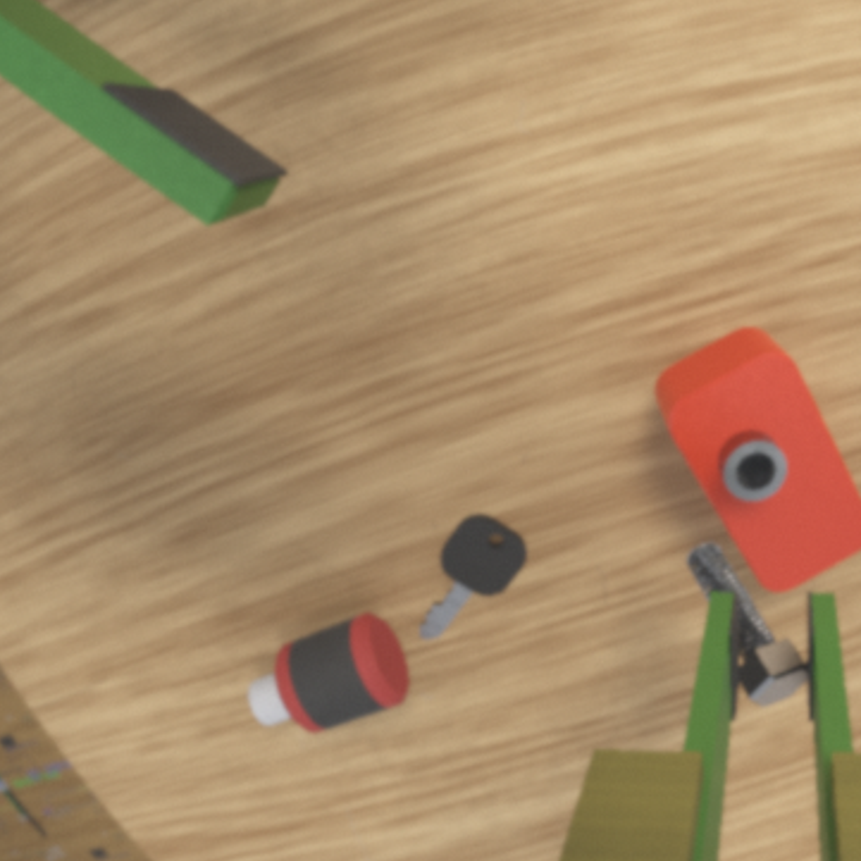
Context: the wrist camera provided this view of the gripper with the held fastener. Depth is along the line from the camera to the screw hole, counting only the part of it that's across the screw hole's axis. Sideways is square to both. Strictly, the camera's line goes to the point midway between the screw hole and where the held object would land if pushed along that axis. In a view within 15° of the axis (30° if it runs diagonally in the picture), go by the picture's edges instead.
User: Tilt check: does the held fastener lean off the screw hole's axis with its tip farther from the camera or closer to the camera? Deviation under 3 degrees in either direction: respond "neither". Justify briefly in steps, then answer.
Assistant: If it were straight, the held fastener would be seen about 31° from end-on
It's seen about 59° from end-on
Its back end leans 59 - 31 = 28° farther from the camera, so its tip points closer to the camera
Final answer: Closer
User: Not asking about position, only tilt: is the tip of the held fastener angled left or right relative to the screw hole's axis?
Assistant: Left
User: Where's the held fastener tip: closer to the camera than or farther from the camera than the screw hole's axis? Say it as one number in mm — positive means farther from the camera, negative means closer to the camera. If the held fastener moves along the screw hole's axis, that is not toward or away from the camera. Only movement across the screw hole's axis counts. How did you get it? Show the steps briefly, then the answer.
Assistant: Tip at [701, 553], screw hole at [755, 471]
Gap along the axis ≈ 8.4 mm
Pushed straight in, it lands at [694, 535]
Its miss has a component of 30.7 px farther from the camera
Scale that way ≈ 4.02 px/mm
Offset = 30.7 / 4.02 = 7.6 mm
Final answer: 7.6
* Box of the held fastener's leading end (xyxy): [685, 541, 717, 565]
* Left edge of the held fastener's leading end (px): [686, 562]
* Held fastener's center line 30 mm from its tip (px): [769, 667]
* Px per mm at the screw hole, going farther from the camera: 4.1
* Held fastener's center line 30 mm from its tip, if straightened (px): [732, 633]
